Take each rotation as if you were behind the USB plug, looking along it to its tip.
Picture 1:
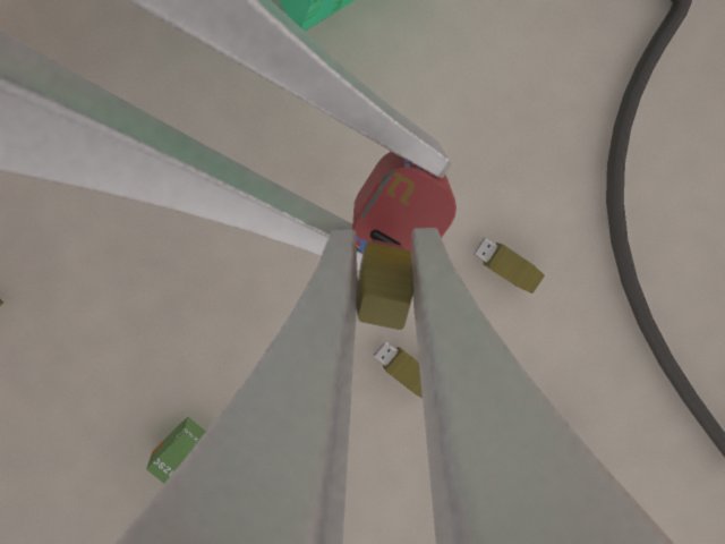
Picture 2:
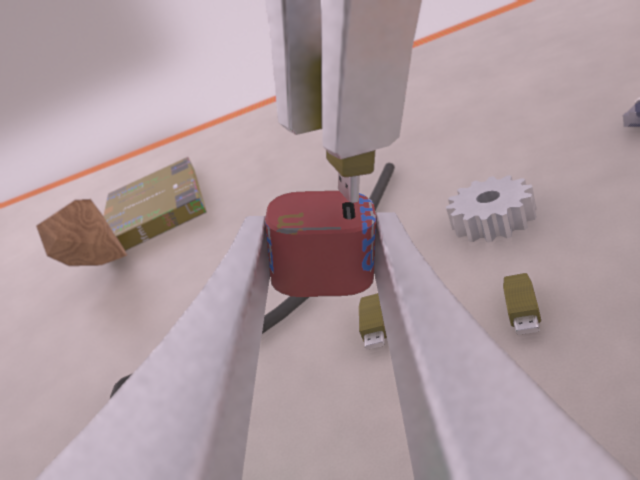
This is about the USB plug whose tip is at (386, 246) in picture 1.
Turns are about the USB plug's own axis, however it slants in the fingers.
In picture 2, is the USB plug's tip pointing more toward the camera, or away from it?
away

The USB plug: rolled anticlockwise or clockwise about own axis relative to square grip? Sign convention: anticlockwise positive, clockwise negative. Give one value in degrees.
-14

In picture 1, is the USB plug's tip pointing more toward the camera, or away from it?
away

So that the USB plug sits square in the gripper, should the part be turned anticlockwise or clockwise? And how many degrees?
anticlockwise, 14°
